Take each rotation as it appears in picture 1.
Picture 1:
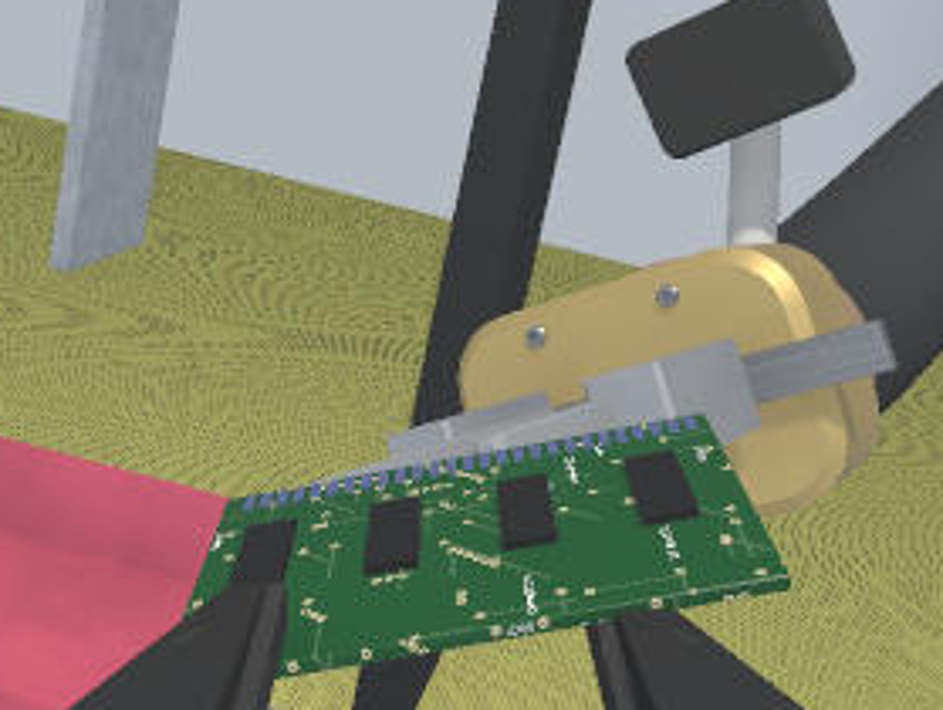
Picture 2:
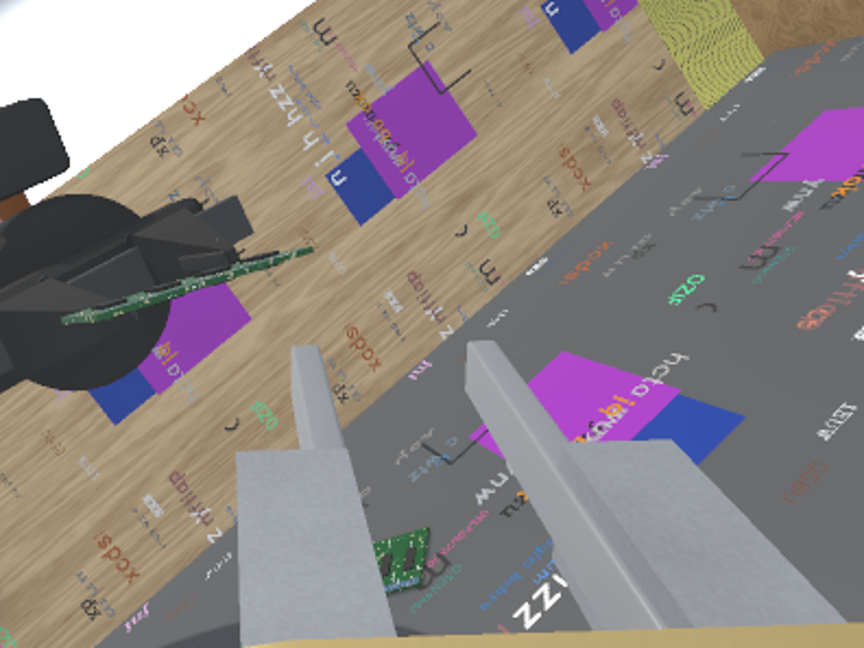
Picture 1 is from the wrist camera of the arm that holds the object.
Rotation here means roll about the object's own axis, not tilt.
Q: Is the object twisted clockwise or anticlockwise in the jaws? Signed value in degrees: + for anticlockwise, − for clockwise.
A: 11

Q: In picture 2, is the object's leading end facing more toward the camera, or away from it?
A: Toward

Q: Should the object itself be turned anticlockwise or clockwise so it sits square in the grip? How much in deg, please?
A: Clockwise, 11°
